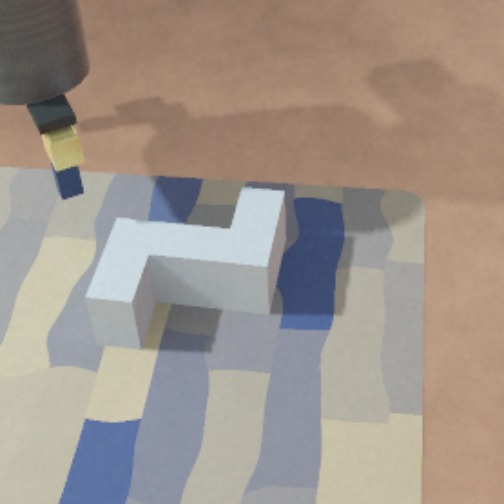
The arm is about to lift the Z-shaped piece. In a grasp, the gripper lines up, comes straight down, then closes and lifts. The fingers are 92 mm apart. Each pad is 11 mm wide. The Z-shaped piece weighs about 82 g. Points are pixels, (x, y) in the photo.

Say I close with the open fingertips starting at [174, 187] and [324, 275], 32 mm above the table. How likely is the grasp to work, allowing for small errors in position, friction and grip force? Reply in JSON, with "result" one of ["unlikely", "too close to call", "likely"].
{"result": "too close to call"}
